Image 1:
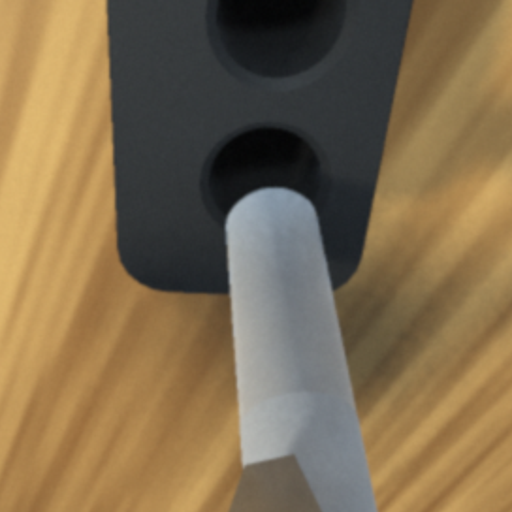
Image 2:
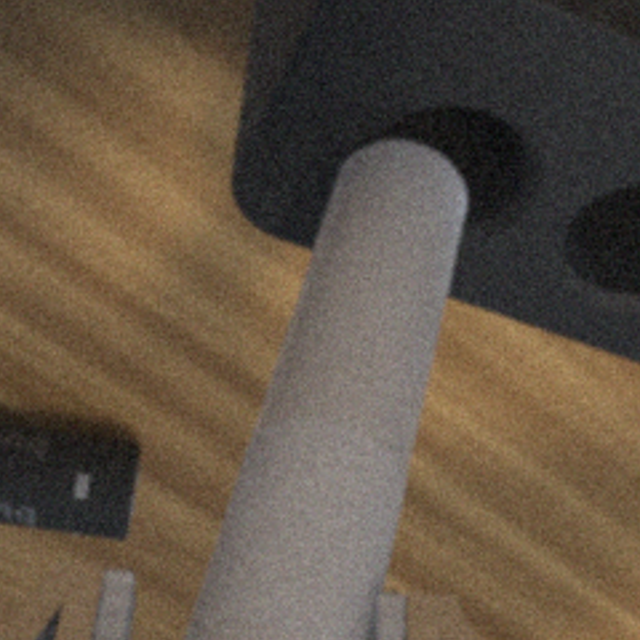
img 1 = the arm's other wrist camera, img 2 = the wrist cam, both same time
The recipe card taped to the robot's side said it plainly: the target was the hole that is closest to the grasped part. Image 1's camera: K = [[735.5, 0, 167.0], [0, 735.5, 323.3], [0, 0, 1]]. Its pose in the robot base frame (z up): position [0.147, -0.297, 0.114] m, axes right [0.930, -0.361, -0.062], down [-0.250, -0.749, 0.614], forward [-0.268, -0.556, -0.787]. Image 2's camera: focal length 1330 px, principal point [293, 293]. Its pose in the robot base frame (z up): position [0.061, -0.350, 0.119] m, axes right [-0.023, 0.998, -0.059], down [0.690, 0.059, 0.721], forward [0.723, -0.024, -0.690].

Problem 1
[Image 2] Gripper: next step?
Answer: Tilt the grasped part's back end 10 degrees right, pivoting on its leading end. Move the grasped part 3.9 mm right. Then guide it straight in.
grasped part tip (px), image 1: [270, 220]
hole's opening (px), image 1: [265, 184]
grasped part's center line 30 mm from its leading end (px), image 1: [297, 415]
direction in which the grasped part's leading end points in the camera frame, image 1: [0.01, -0.74, 0.68]
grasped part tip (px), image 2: [403, 187]
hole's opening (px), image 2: [447, 177]
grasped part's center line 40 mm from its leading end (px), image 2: [297, 574]
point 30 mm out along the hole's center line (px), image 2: [456, 452]
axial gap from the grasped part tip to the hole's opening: 2.2 mm
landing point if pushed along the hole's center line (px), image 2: [403, 170]
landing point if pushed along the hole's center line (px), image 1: [269, 211]
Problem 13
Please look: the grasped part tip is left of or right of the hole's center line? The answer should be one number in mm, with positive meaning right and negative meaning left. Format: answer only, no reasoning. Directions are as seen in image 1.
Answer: 0.2
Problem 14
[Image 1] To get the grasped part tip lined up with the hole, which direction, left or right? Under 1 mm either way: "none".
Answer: none
